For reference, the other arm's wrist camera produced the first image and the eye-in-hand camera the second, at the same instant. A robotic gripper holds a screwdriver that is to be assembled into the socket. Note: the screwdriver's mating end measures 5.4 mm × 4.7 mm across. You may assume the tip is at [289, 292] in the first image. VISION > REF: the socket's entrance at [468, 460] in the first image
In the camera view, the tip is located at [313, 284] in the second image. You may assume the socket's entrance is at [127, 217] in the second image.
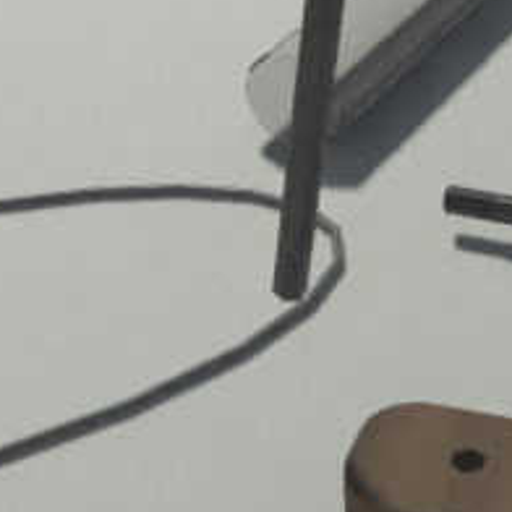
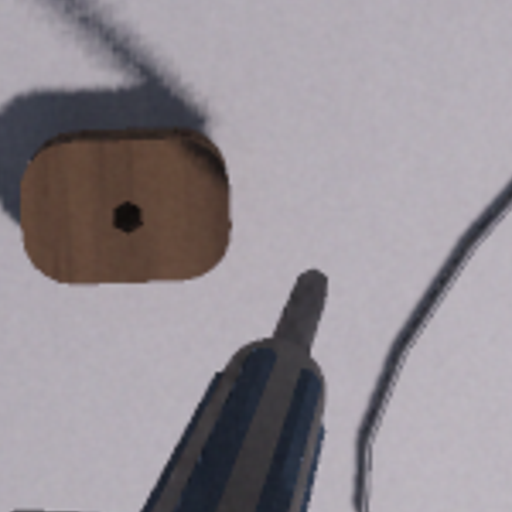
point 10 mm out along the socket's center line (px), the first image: [468, 408]
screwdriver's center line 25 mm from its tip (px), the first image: [304, 163]
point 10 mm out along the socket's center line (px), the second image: [125, 231]
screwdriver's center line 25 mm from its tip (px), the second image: [299, 321]
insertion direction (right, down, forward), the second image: [0.02, -0.10, 1.00]
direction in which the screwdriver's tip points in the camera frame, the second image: [0.19, -0.03, 0.98]
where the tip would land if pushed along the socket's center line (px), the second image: [302, 251]
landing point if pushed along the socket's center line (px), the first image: [295, 397]
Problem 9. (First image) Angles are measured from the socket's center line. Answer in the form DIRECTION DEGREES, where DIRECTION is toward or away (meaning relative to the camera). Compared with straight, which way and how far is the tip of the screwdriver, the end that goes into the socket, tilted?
away 7
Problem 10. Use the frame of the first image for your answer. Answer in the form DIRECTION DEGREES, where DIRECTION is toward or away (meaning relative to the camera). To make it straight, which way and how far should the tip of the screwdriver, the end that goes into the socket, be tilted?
toward 7
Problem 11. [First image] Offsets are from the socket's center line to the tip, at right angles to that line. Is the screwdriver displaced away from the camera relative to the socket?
Yes
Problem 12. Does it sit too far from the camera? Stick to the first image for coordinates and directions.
Yes.
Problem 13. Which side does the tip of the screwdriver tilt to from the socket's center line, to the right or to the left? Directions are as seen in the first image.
left
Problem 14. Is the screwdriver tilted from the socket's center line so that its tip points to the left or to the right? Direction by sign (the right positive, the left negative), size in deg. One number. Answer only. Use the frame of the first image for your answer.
-8
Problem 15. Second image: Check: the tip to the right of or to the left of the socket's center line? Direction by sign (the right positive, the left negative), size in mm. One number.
30
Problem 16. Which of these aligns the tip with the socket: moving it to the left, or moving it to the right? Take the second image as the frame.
left
